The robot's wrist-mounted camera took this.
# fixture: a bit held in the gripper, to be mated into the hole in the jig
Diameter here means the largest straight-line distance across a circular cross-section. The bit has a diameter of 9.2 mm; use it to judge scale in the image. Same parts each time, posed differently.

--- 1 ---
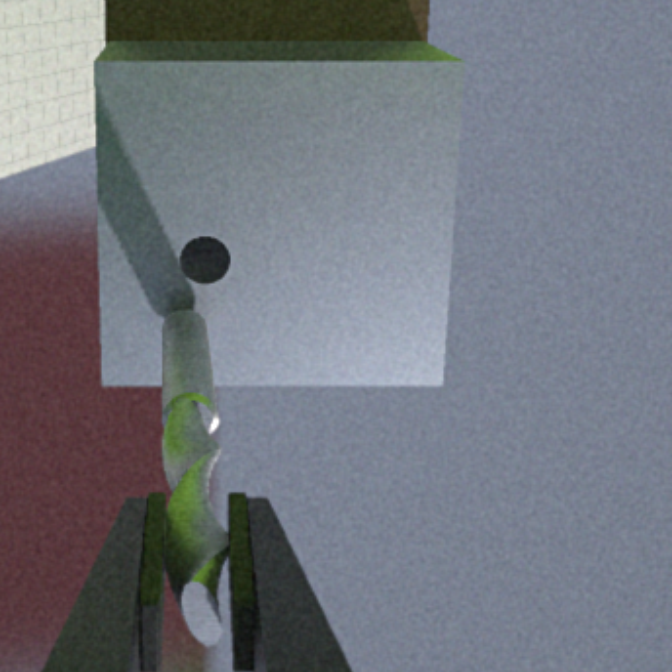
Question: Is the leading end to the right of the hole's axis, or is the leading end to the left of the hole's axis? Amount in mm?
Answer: 4.0 mm left
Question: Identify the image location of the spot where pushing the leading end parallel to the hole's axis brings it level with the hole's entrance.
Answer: (184, 323)
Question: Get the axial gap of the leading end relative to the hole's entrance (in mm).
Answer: 2.7

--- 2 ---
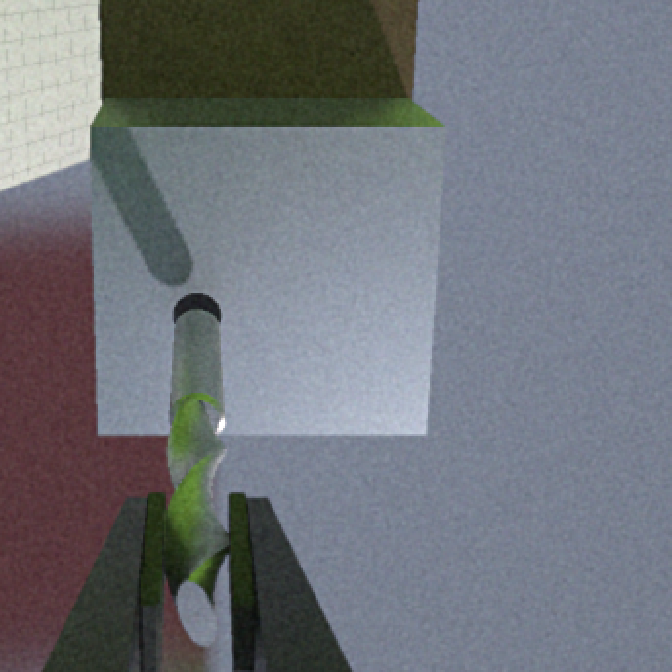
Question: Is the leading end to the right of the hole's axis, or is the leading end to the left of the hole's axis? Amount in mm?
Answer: 0.0 mm
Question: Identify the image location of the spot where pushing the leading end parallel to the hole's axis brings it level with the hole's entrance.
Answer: (197, 315)
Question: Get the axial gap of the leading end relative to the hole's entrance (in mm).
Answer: 6.8

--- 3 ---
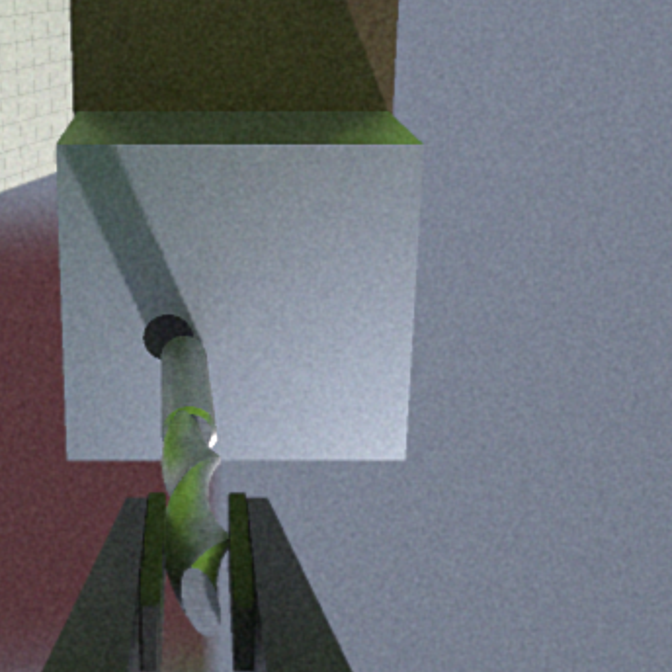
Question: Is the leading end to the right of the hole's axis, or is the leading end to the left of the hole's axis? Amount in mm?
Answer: 3.4 mm right
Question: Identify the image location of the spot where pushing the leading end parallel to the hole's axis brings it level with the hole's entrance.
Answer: (183, 355)
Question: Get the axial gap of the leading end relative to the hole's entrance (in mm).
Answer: 0.5

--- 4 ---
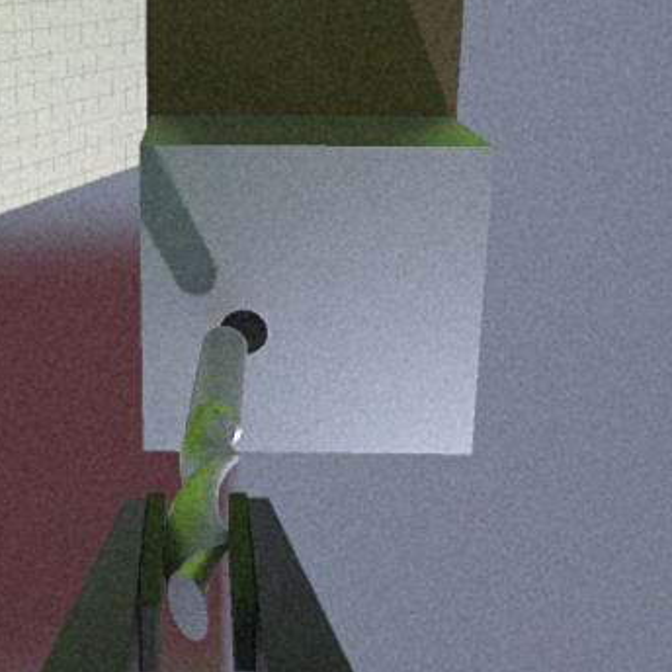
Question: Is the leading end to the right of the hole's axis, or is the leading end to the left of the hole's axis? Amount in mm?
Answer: 3.9 mm left
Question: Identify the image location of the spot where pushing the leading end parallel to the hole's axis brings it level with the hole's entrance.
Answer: (224, 331)
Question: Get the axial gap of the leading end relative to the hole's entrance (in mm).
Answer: 7.6

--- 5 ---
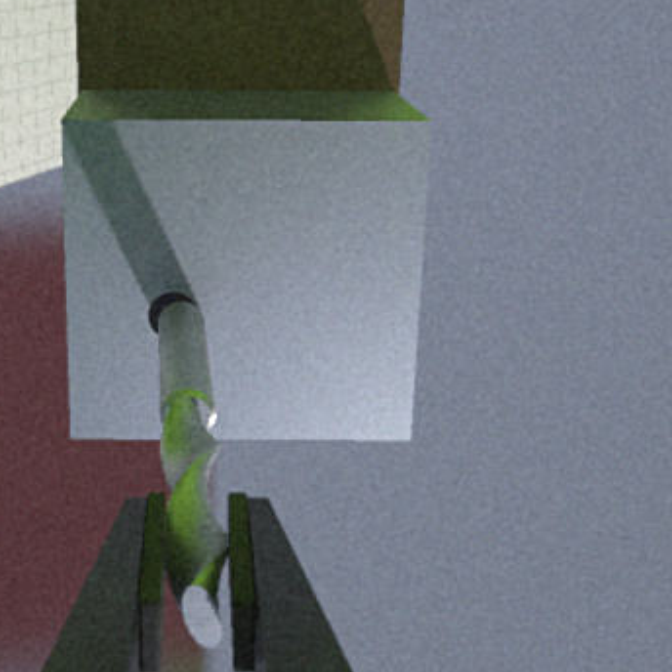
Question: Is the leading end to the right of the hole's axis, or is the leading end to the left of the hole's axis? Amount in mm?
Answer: 1.7 mm right
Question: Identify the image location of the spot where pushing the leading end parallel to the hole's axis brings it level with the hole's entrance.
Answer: (181, 320)
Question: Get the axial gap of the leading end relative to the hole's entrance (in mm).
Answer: 0.3

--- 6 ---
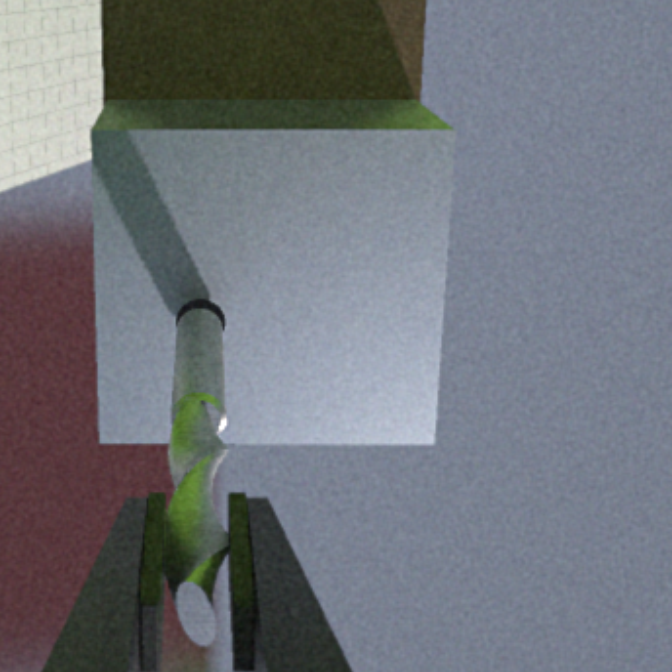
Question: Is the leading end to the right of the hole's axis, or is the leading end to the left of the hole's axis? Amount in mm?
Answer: 0.2 mm left
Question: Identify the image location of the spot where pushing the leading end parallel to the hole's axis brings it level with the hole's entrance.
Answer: (199, 323)
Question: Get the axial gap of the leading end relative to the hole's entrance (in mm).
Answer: 2.7

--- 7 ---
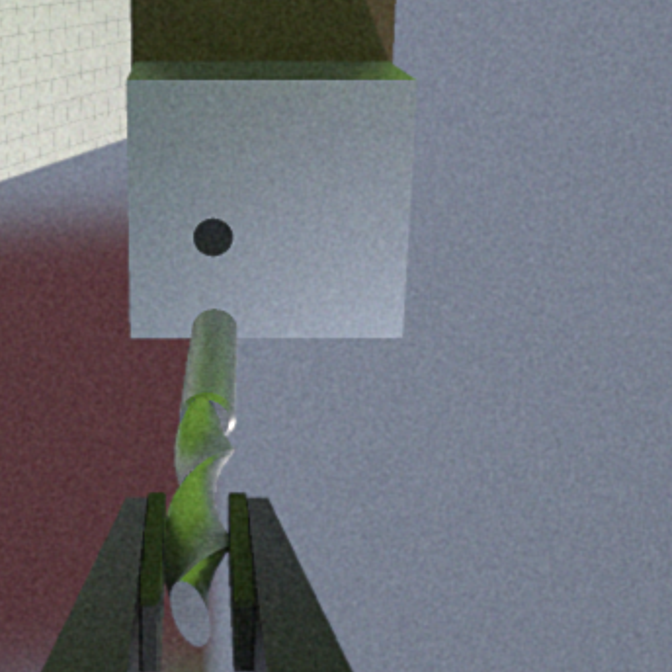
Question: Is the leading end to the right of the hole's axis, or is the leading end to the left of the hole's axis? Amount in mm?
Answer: 0.6 mm left
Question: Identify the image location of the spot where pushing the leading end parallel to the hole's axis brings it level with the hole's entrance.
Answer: (211, 246)
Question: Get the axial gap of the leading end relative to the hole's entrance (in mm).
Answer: 51.3

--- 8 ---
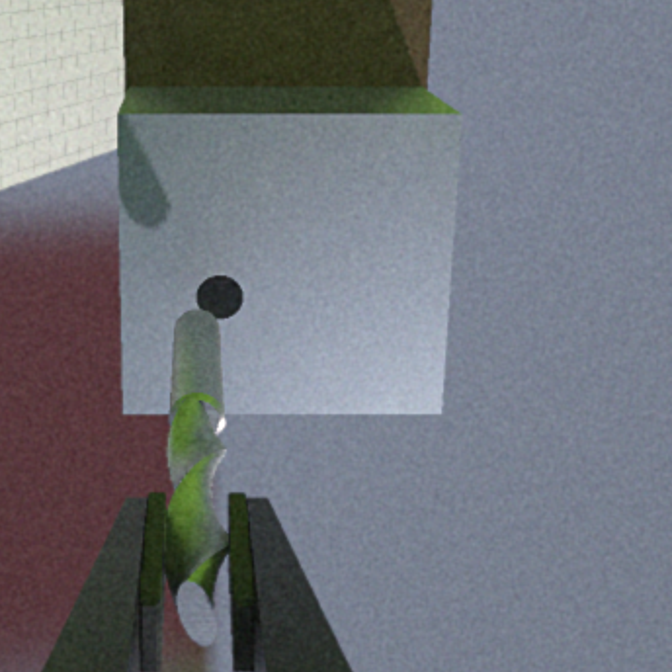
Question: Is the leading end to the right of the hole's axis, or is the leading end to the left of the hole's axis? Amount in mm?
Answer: 4.9 mm left
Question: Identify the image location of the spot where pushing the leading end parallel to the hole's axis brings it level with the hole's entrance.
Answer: (197, 303)
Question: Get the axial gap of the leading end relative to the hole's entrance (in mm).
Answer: 13.7
